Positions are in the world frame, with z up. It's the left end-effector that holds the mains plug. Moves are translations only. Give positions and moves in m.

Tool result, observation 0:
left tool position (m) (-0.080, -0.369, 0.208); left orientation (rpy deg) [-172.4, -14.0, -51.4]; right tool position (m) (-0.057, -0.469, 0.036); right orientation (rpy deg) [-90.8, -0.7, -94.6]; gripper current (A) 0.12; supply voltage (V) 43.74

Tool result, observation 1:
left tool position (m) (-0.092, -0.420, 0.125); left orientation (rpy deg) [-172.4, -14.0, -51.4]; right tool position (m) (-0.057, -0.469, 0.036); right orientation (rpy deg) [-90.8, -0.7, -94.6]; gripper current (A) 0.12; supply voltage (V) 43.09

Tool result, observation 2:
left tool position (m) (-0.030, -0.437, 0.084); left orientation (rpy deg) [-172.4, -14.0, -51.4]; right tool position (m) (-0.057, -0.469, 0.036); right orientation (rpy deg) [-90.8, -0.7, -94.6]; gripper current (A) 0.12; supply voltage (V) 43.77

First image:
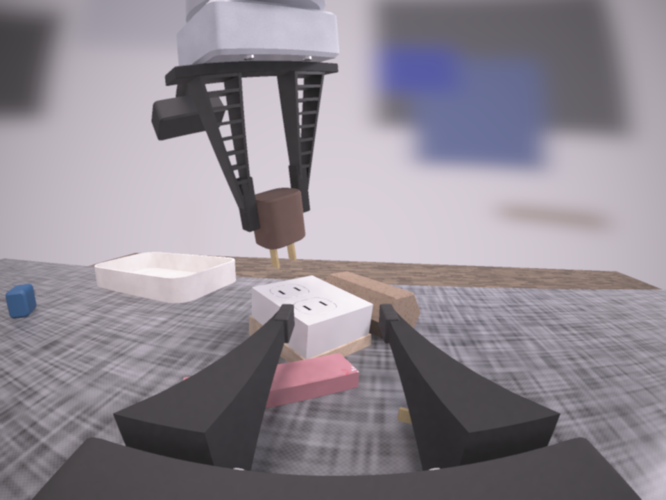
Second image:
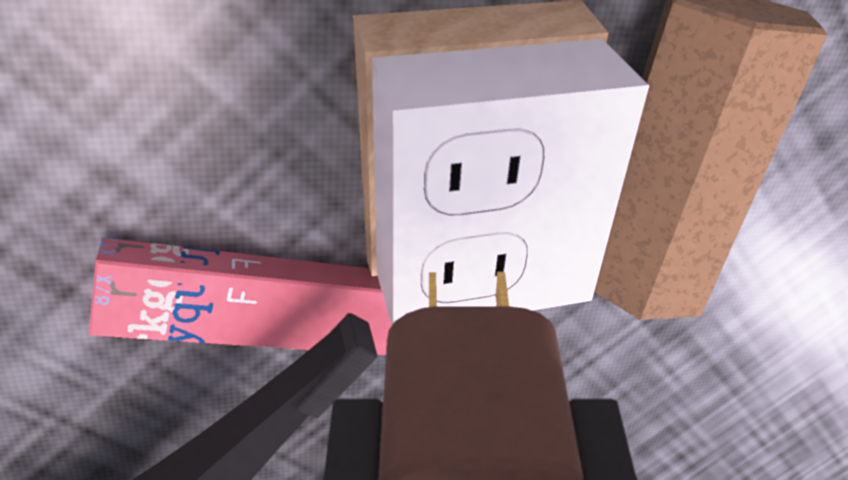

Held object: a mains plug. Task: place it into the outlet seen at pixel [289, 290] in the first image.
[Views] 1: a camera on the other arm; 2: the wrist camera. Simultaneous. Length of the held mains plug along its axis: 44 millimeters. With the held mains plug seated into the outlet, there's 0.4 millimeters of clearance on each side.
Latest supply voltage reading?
43.77 V
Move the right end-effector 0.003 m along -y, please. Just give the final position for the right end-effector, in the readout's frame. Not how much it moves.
(-0.057, -0.472, 0.036)
